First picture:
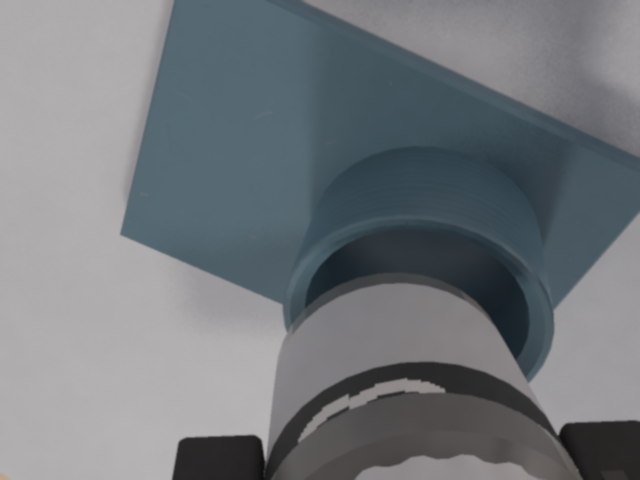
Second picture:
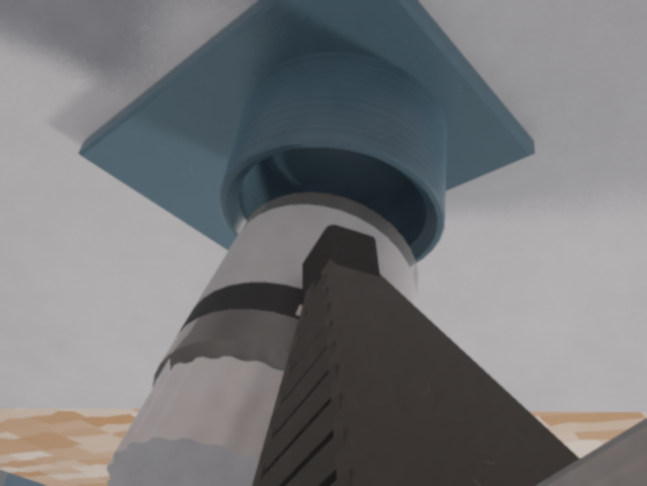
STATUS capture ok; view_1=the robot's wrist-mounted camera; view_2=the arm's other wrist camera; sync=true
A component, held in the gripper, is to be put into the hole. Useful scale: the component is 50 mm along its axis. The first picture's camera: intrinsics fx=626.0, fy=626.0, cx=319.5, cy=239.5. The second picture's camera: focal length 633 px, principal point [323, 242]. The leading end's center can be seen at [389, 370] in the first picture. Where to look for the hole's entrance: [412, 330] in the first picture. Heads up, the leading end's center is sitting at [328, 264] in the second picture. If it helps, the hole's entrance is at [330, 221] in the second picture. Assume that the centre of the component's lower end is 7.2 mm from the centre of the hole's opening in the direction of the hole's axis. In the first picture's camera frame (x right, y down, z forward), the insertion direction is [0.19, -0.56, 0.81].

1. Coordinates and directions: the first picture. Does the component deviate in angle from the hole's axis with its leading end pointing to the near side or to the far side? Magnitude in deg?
far side, 15°
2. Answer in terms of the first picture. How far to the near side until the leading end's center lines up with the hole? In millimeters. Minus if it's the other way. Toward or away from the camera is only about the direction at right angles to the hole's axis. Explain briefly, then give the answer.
The first picture: leading end at [389, 370], hole at [412, 330]
The second picture: leading end at [328, 264], hole at [330, 221]
Let g be the gap along the axis, d the offset away from the first picture's camera, and s the offset to the right in the first picture
s ≈ -2.7 mm
In the first picture it looks 6.3 mm out along the axis: 0.67 g + 0.74 d + 0.02 s = 6.3
In the second picture it looks 0.8 mm across the axis (right is positive): 0.92 d + 0.39 s = 0.8
Solving: g = 7.3 mm, d = 2.0 mm
Answer: 2.0
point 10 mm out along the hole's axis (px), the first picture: [407, 378]
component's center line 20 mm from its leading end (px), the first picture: [407, 462]
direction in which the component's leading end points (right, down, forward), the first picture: [-0.01, -0.35, 0.94]
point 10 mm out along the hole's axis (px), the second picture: [323, 266]
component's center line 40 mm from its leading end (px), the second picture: [254, 450]
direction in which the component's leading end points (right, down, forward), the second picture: [0.26, -0.60, 0.76]
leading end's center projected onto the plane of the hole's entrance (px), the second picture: [333, 232]
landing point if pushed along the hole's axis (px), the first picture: [393, 337]
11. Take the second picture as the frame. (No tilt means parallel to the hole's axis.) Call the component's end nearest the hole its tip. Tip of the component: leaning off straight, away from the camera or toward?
Away
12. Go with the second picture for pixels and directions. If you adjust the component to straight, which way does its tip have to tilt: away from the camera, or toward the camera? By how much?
Toward the camera, 16 degrees
